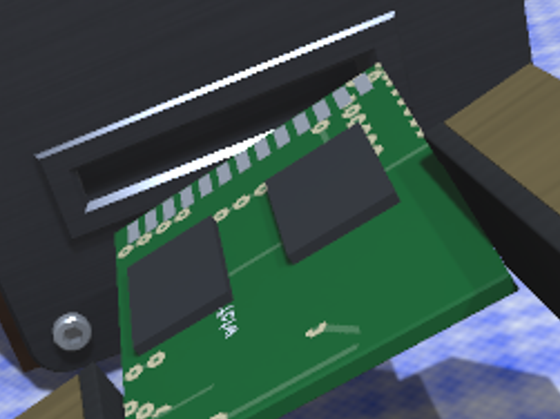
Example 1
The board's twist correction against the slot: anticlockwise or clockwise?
The twist correction is clockwise.
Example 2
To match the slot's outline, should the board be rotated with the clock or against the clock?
with
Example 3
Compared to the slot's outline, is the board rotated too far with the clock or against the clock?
against
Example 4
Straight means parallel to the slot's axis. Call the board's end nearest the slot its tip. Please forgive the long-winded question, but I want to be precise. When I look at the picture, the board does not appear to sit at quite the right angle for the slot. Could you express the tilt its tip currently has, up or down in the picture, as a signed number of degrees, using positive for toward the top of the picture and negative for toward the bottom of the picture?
+3°
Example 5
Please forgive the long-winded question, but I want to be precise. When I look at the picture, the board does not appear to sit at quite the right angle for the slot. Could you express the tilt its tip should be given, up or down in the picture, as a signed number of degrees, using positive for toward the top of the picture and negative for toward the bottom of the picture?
-3°
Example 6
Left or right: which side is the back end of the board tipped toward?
Left
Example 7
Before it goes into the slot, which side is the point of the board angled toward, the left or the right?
It's angled toward the right.
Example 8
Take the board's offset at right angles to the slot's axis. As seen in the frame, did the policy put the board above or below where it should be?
Above
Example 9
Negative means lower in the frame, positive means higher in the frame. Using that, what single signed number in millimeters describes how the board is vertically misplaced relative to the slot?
+0.9 mm
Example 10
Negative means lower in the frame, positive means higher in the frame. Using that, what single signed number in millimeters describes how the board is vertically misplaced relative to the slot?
+0.9 mm
